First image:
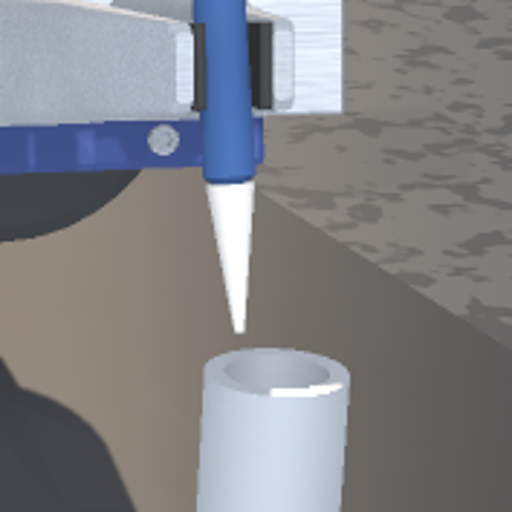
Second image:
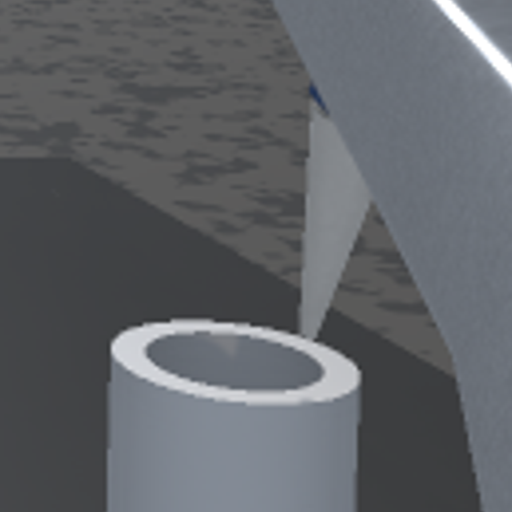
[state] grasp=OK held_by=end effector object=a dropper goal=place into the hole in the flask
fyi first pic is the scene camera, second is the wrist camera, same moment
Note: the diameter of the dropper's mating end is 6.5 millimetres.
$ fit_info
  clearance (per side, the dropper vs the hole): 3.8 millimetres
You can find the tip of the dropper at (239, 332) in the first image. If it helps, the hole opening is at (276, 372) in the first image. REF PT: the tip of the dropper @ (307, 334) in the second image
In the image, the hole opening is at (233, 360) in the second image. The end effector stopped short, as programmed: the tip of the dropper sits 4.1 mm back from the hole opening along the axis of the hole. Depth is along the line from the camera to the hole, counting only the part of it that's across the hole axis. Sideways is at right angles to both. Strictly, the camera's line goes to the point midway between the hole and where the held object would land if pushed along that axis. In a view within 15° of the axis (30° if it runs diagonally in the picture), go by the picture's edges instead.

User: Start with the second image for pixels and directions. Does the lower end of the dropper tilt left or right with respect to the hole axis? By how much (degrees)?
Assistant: 8 degrees left

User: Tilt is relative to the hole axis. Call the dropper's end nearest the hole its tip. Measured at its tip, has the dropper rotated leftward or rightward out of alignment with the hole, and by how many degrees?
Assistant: Leftward, 8°

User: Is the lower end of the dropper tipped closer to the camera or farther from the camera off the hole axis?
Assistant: farther

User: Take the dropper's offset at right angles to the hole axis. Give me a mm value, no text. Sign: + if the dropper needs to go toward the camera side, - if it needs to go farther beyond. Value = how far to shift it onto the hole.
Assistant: -3.4

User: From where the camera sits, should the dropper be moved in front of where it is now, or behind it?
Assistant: behind
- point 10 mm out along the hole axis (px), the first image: (281, 301)
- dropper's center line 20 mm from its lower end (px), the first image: (230, 184)
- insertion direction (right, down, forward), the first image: [0.00, 0.92, 0.39]
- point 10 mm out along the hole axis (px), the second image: (237, 243)
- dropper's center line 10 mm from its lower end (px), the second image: (331, 226)
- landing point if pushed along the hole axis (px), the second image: (305, 383)
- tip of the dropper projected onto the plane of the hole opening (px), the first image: (237, 360)

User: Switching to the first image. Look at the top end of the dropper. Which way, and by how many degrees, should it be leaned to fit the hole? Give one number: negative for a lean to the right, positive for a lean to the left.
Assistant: -7°
